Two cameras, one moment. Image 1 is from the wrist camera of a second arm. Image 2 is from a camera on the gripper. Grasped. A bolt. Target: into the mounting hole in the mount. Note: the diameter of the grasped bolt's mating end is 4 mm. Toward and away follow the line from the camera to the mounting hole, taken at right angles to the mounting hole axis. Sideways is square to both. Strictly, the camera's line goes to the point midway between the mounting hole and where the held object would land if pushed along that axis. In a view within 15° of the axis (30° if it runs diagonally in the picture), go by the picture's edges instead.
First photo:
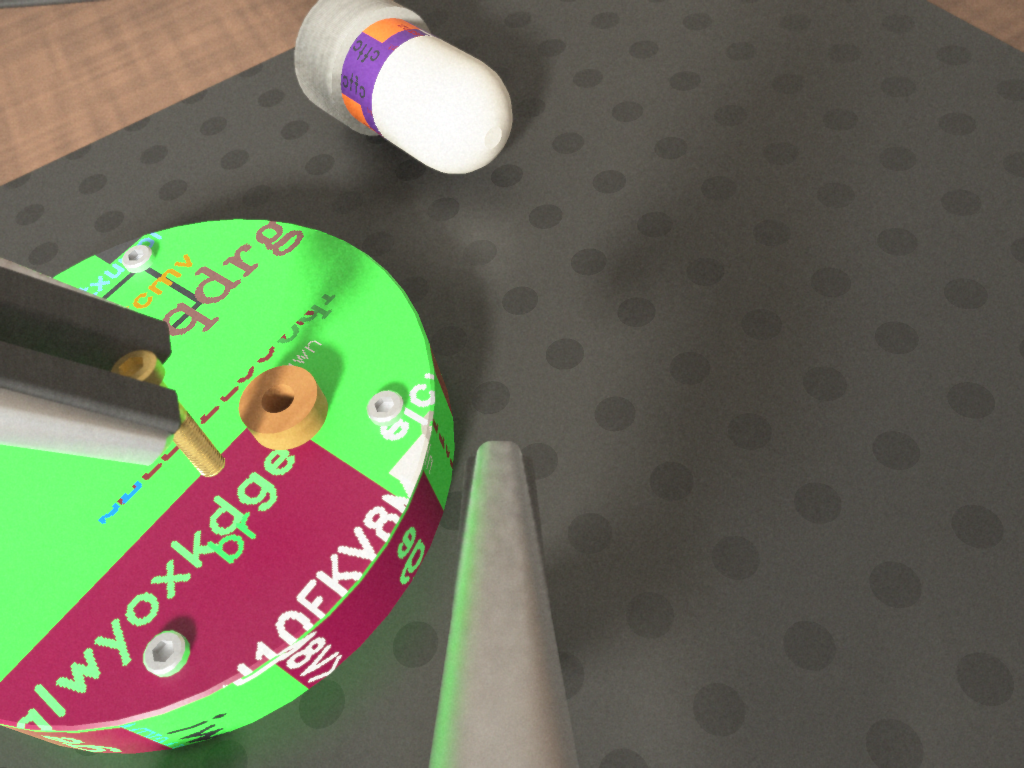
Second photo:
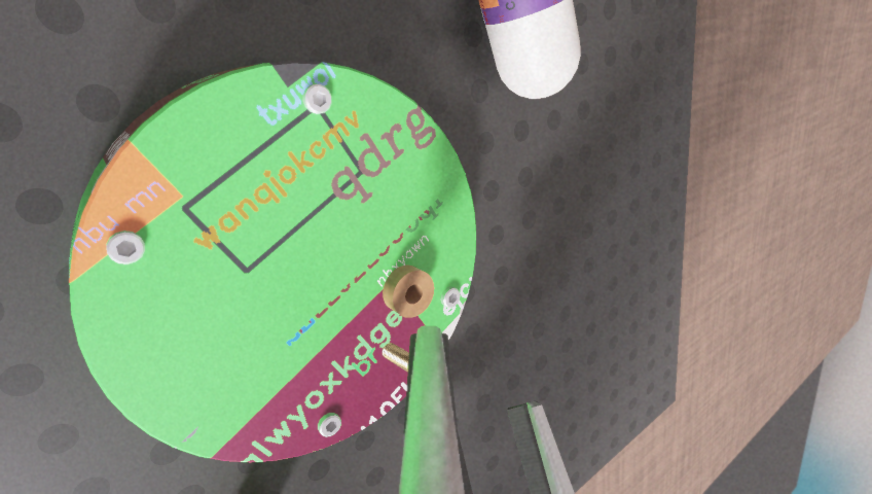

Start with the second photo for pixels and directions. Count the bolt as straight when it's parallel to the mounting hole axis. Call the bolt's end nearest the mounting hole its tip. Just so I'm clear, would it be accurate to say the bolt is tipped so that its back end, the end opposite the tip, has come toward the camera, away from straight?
Yes

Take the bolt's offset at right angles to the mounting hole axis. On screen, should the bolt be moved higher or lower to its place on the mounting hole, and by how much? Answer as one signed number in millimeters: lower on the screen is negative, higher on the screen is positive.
+15.3 mm

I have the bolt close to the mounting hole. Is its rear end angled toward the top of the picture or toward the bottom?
Top

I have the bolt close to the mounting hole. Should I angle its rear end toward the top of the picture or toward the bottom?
Bottom

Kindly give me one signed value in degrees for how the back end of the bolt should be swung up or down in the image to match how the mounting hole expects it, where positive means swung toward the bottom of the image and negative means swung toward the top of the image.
+4°
